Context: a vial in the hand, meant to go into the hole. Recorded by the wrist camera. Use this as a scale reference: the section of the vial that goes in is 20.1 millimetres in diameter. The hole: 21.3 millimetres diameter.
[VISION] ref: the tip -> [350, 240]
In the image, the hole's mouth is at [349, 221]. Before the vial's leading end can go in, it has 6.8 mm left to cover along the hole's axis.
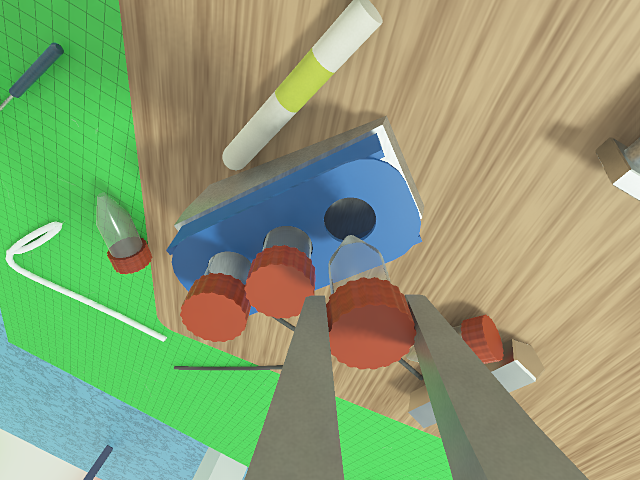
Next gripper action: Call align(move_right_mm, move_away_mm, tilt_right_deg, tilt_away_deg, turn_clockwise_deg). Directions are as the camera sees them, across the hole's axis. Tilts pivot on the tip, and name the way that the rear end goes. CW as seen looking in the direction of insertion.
align(0.3, -5.0, -4, 0, 0)
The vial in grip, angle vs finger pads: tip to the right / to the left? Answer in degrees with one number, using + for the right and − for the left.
0
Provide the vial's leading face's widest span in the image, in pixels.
13
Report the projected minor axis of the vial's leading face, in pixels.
11
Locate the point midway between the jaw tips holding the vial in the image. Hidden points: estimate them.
[364, 301]
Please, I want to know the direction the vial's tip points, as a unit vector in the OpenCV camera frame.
[-0.04, -0.51, 0.86]
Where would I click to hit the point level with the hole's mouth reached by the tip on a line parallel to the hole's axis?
[350, 231]
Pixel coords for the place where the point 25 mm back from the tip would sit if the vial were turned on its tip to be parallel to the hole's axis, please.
[353, 278]
